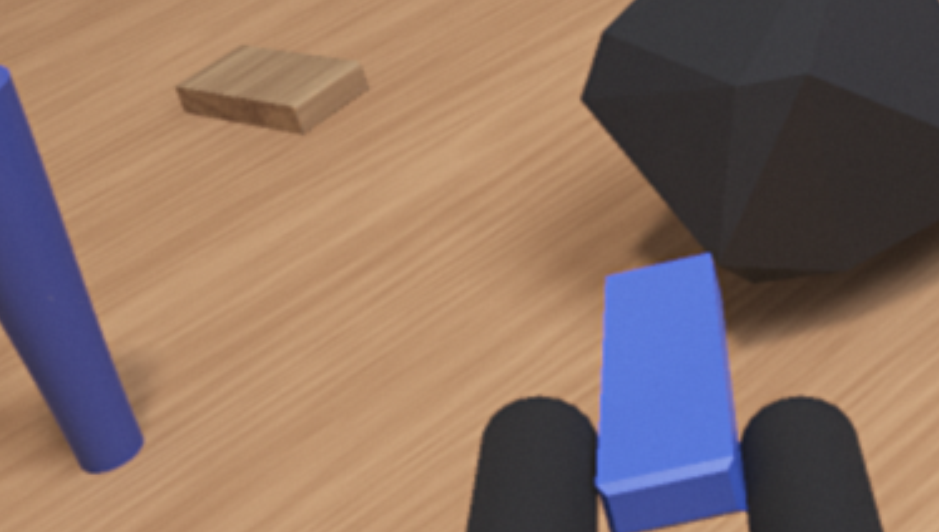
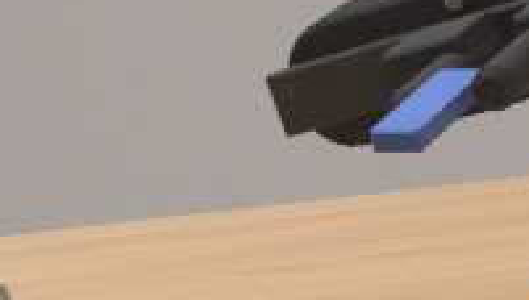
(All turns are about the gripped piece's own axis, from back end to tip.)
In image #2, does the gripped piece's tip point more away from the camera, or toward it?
toward
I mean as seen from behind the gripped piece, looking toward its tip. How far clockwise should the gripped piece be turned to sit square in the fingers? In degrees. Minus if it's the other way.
+14
